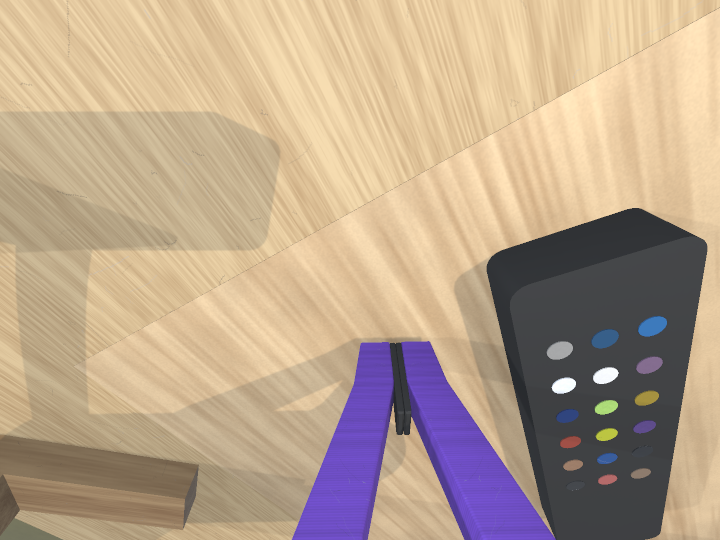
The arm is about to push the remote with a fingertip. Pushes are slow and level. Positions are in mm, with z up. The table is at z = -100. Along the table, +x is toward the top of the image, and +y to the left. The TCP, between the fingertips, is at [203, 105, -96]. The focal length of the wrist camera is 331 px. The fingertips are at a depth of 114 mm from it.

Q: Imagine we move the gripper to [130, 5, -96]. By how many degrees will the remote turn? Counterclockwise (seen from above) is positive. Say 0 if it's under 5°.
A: 11
